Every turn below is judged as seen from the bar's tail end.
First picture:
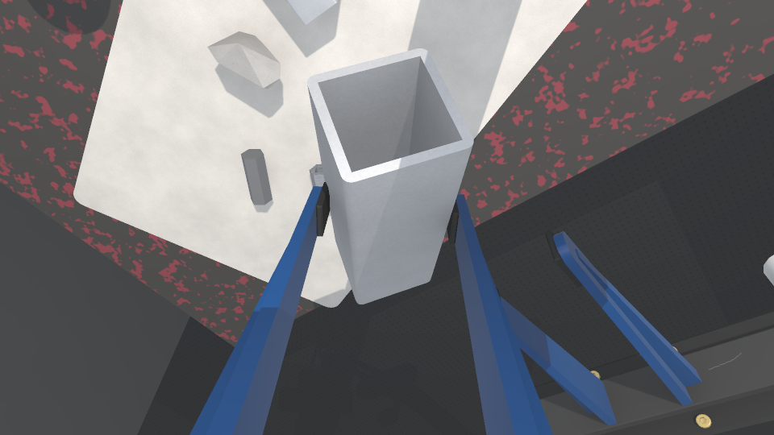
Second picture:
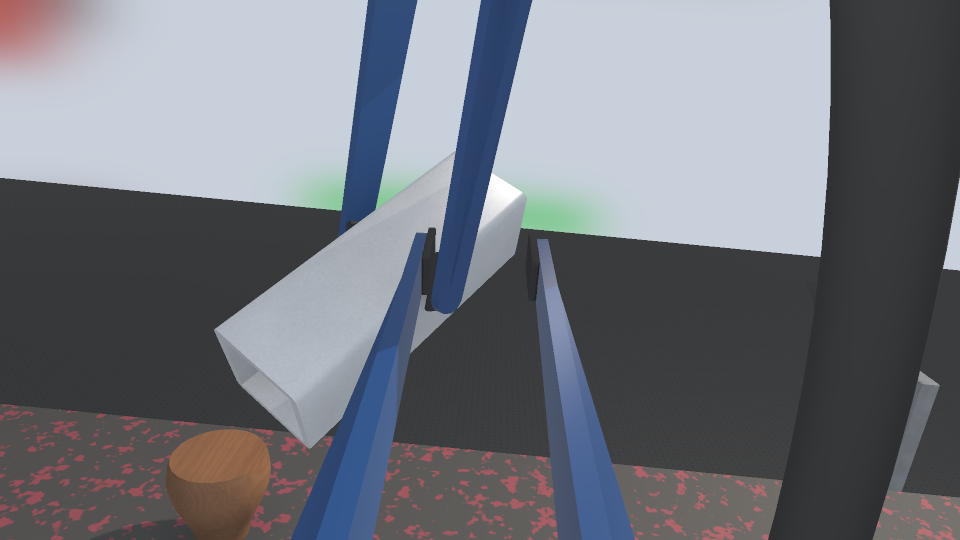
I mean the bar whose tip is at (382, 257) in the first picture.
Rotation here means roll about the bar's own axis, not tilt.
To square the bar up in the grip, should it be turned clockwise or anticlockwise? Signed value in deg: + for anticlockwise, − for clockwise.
-22.4
